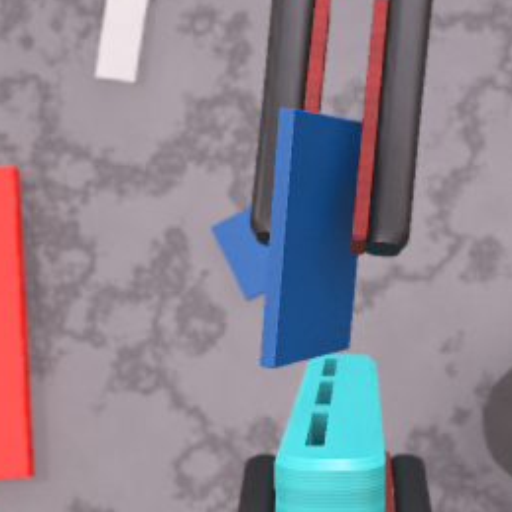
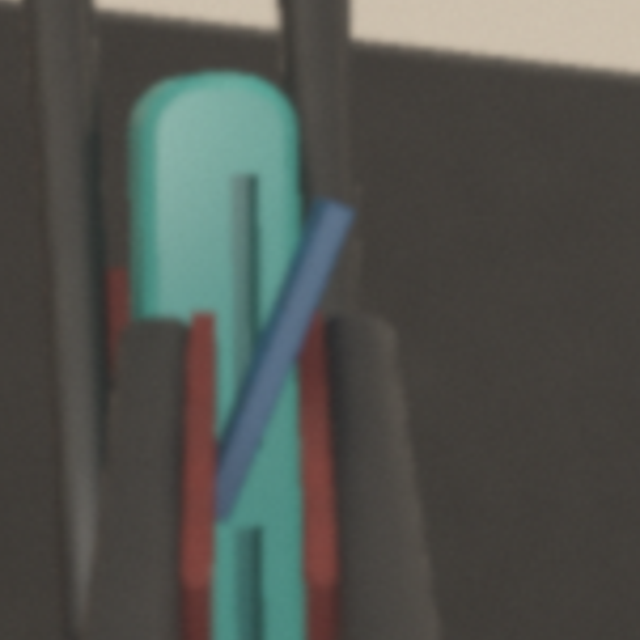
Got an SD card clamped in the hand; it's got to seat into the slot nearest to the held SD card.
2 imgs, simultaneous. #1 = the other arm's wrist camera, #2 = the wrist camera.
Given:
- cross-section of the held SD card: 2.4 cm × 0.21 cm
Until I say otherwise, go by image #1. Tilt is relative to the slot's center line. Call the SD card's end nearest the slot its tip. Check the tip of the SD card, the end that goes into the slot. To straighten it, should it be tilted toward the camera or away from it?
Toward the camera
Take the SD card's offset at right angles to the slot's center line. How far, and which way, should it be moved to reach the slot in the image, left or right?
1.5 mm right
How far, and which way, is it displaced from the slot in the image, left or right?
1.5 mm left
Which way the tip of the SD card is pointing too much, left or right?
It points too much to the left.
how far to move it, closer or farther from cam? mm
closer, 1.1 mm
